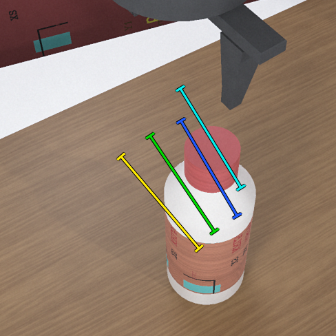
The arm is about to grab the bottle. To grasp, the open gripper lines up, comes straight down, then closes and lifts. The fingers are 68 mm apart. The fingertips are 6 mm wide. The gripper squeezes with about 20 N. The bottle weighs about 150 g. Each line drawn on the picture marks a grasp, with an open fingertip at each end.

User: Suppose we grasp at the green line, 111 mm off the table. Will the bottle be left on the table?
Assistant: Yes
